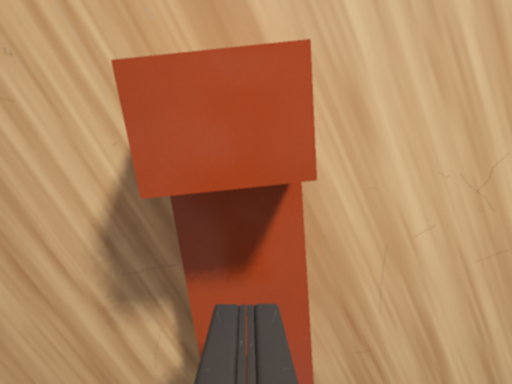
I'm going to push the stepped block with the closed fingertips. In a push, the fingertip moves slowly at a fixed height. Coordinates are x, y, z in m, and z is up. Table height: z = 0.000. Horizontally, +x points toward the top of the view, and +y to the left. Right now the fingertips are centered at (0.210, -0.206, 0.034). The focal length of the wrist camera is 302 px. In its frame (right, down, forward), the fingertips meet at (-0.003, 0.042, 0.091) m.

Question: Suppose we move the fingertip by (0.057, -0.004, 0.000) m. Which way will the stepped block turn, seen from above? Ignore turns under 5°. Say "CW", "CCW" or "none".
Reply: none

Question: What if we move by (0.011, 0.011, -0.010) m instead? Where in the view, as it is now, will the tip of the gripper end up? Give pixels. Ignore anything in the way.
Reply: (210, 280)

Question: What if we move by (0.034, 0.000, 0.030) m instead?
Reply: (244, 290)
